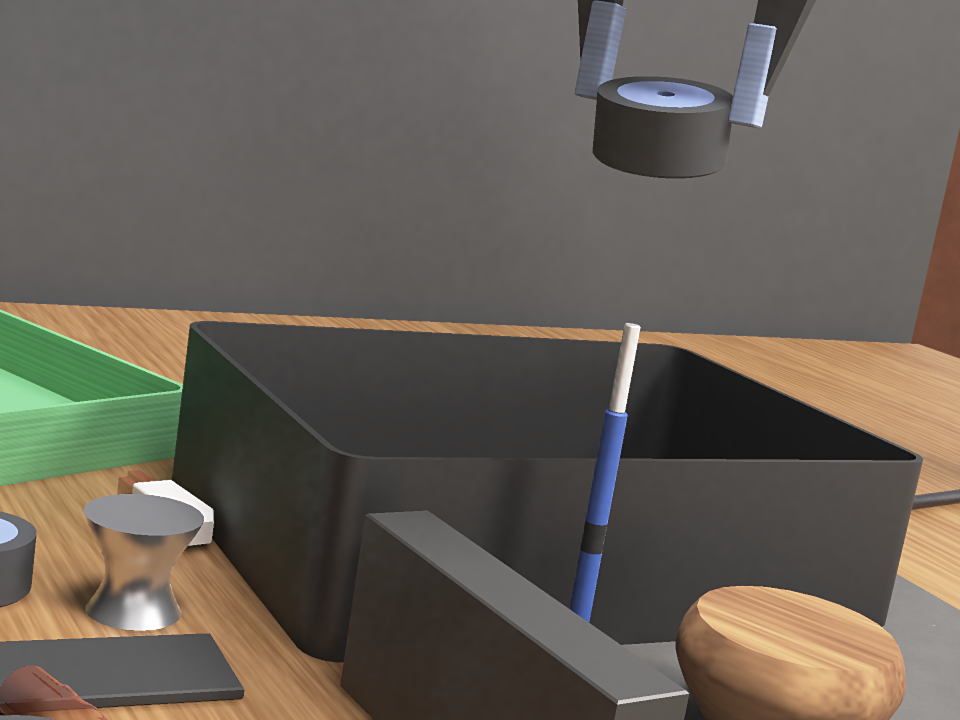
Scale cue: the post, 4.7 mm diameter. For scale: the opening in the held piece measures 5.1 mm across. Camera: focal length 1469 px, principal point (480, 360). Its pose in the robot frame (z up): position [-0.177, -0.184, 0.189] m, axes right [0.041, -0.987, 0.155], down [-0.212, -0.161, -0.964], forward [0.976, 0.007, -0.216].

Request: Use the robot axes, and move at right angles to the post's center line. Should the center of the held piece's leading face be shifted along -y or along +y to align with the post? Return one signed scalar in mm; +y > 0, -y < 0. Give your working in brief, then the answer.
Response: Move right ≈ 1.1 mm, along [-0.09, -1.00, 0.00]
Move farther from the camera ≈ 2.5 mm, along [1.00, -0.09, 0.00]
y: 1.1 × -1.0 + 2.5 × -0.09 = -1.3 mm
Final answer: -1.3
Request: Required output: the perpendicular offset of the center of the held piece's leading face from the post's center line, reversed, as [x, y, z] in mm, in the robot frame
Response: [2.4, -1.3, 0.0]
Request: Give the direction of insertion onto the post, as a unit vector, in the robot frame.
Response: [0.00, 0.00, -1.00]
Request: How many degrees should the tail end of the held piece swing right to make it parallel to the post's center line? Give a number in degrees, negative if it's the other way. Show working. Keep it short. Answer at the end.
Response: Leading end at (659, 158)
10 mm back along its center line: (662, 123)
If it were straight, that would be at (665, 122)
The difference has a component of 2.7 px left
At about 3.58 px/mm, that's 2.7 / 3.58 = 0.8 mm
Its tail end leans asin(0.8 / 10) = 5° that way, so its leading end points right
Final answer: +5
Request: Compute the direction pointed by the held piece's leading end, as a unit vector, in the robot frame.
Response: [0.22, -0.10, -0.97]
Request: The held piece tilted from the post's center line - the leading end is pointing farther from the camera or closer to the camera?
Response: Farther
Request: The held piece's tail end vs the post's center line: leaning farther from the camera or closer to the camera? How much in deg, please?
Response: Closer, 13°
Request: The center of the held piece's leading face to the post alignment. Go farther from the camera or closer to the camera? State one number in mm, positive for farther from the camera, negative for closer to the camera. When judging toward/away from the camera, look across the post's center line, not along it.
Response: +2.5
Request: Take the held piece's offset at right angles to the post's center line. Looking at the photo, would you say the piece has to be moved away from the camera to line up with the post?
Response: Yes
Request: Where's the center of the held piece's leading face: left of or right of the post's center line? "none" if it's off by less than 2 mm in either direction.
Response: none
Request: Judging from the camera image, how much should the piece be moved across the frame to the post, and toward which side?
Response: 1.1 mm toward the right
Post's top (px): (632, 324)
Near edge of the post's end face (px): (632, 326)
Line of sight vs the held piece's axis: 73°
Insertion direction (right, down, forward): [-0.16, 0.96, 0.22]
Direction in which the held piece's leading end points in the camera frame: [-0.05, 0.90, 0.43]
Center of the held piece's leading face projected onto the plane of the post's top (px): (628, 325)
